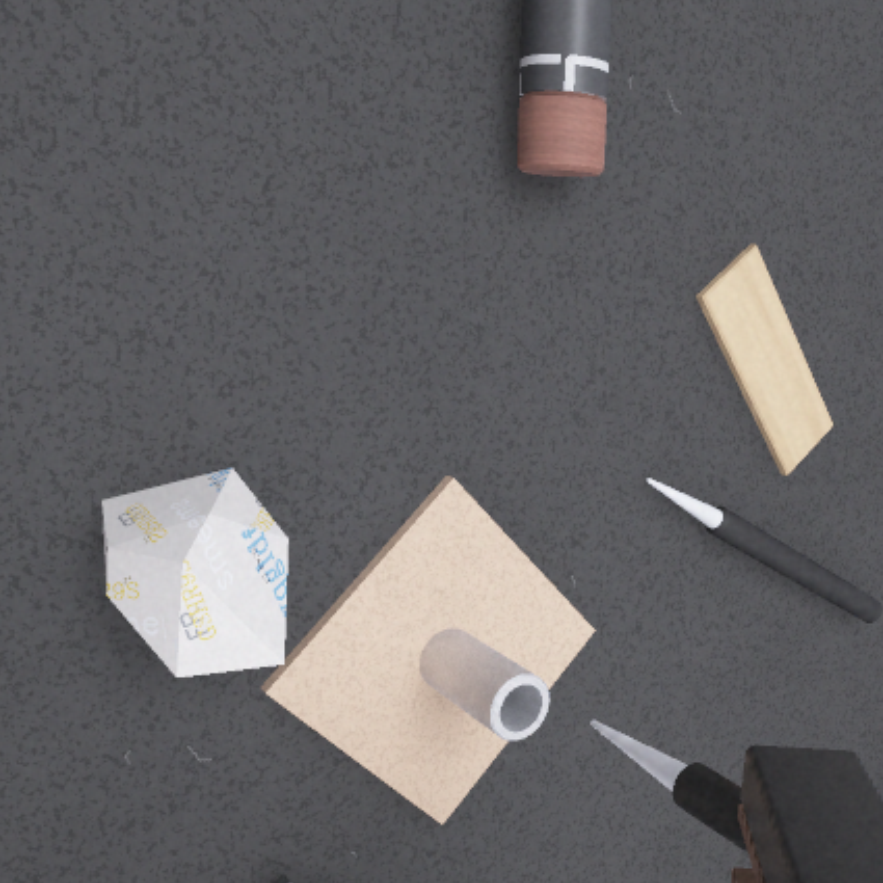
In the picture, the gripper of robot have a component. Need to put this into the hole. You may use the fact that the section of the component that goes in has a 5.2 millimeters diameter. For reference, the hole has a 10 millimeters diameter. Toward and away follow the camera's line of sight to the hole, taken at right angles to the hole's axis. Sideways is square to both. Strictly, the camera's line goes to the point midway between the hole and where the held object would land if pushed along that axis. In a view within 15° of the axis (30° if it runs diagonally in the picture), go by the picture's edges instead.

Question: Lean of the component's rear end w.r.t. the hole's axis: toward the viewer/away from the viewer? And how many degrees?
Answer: Toward, 1°
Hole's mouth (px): (521, 708)
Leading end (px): (592, 722)
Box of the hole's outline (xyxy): [500, 684, 542, 731]
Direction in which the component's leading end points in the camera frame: [-0.57, -0.21, 0.79]
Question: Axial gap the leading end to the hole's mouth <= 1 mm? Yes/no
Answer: No
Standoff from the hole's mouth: 20.8 mm
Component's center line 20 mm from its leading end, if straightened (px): (663, 767)
